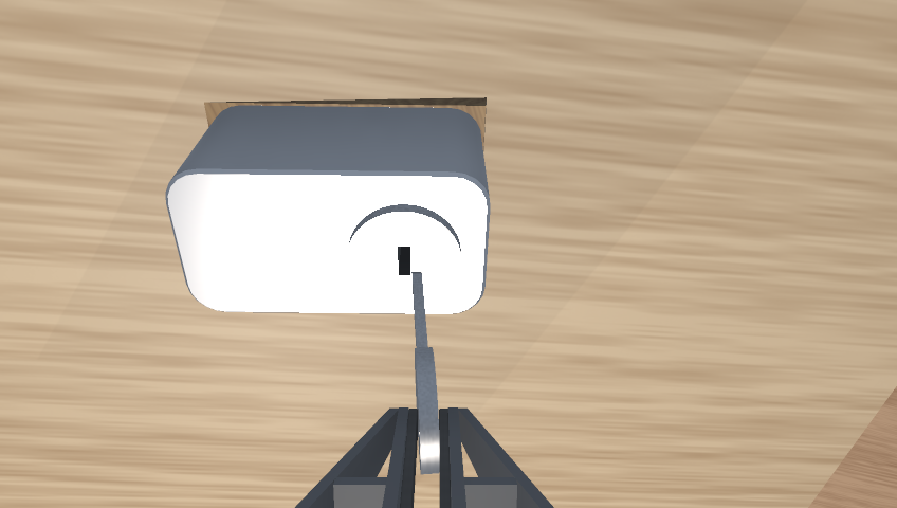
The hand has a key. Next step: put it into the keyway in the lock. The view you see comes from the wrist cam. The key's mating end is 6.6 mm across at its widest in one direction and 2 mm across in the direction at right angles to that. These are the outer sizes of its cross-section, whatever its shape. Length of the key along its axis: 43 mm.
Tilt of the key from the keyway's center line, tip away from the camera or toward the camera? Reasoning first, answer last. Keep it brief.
Tip at (416,275)
30 mm back along its center line: (425,394)
If it were straight, that would be at (411,380)
The difference has a component of 14.9 px away from the camera
At about 4.25 px/mm, that's 14.9 / 4.25 = 3.5 mm
Its rear end leans asin(3.5 / 30) = 7° that way, so its tip points toward the camera
So: toward
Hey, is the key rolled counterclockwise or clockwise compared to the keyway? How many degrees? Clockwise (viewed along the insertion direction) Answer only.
counterclockwise, 1 degree
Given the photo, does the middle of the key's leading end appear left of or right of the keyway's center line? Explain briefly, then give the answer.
Tip at (416,275), keyway at (404,260)
Gap along the axis ≈ 1.3 mm
Pushed straight in, it lands at (416,271)
Its miss has a component of 13.1 px right
Scale that way ≈ 4.88 px/mm
Offset = 13.1 / 4.88 = 2.7 mm
So: right
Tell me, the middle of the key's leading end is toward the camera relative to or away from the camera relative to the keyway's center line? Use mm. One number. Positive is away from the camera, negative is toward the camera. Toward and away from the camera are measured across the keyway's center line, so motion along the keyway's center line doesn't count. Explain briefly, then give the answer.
Tip at (416,275), keyway at (404,260)
Gap along the axis ≈ 1.3 mm
Pushed straight in, it lands at (416,271)
Its miss has a component of 10.0 px away from the camera
Scale that way ≈ 3.99 px/mm
Offset = 10.0 / 3.99 = 2.5 mm
So: +2.5
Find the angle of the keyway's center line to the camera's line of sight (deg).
35 degrees
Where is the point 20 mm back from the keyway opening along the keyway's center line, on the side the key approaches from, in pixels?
(399,324)
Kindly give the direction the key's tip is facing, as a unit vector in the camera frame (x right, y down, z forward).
[-0.07, -0.66, 0.75]
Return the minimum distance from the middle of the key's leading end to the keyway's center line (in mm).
3.7 mm
